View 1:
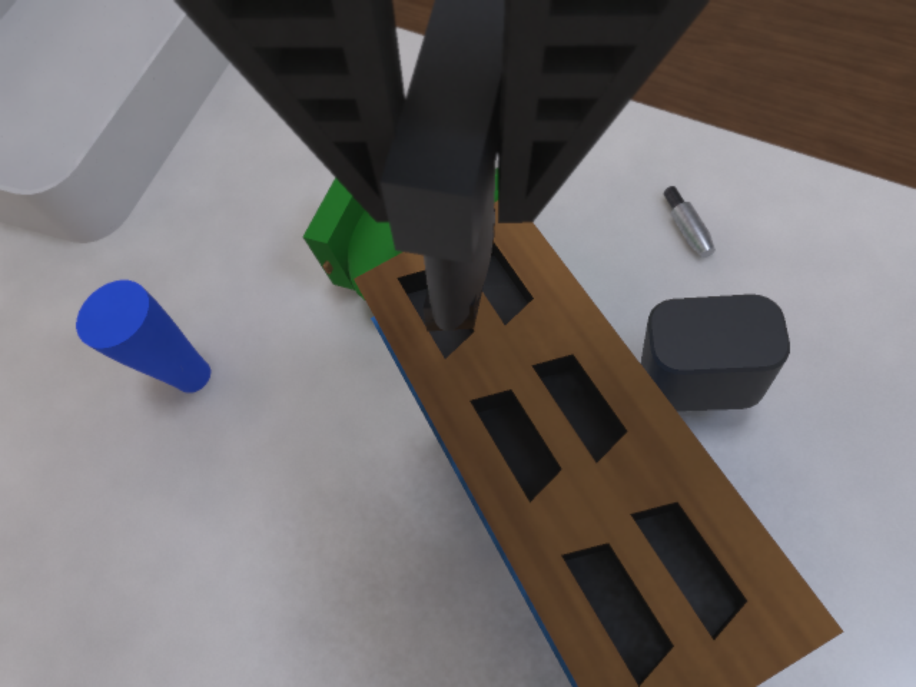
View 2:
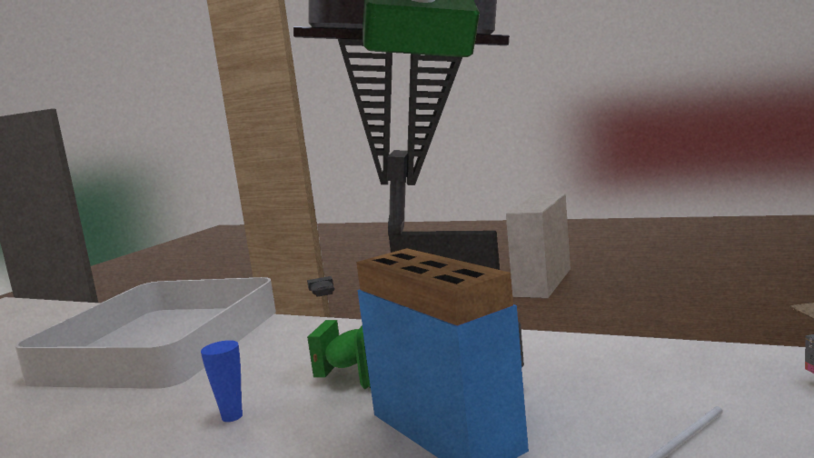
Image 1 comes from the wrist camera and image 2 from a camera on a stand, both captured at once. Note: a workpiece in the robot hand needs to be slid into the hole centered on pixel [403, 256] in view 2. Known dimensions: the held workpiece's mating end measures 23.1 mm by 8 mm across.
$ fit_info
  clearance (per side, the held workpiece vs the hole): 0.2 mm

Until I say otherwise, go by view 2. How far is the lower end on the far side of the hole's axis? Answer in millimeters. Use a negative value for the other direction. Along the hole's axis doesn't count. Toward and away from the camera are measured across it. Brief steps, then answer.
View 2: lower end at [396, 230], hole at [403, 256]
View 1: lower end at [462, 280], hole at [494, 275]
Let g be the gap along the axis, d the offset away from view 2's camera, and s the offset to the right in view 2
s ≈ -2.9 mm
In view 2 it looks 16.7 mm out along the axis: 0.97 g + 0.24 d = 16.7
In view 1 it looks 0.5 mm out along the axis: 0.53 g + 0.82 d - 0.2 s = 0.5
Solving: g = 20.5 mm, d = -13.4 mm
=> -13.4
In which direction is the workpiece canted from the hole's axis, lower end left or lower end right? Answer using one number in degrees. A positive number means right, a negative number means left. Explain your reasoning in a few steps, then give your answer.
Lower end at [396, 230]
30 mm back along its center line: [397, 184]
If it were straight, that would be at [390, 184]
The difference has a component of 6.9 px right
At about 1.59 px/mm, that's 6.9 / 1.59 = 4.3 mm
Its back end leans asin(4.3 / 30) = 8° that way, so its lower end points left
=> -8
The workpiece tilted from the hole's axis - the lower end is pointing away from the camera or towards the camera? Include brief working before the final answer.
If it were straight, the workpiece would be seen about 78° from end-on
It's seen about 75° from end-on
Its back end leans 78 - 75 = 3° towards the camera, so its lower end points away from the camera
=> Away
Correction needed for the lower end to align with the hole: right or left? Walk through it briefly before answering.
Lower end at [396, 230], hole at [403, 256]
Gap along the axis ≈ 20.5 mm
Pushed straight in, it lands at [400, 261]
Its miss has a component of 4.3 px left
Scale that way ≈ 1.52 px/mm
Offset = 4.3 / 1.52 = 2.8 mm
=> Right
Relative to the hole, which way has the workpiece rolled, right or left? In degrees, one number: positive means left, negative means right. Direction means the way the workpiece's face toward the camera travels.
40
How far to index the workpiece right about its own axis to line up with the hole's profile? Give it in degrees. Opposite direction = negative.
40
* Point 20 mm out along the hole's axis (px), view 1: [482, 221]
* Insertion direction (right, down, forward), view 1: [0.17, 0.43, 0.89]
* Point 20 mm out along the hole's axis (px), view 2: [400, 227]
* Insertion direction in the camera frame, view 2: [0.11, 0.97, 0.20]
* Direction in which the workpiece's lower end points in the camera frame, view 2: [-0.04, 0.97, 0.26]
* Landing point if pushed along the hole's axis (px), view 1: [478, 331]
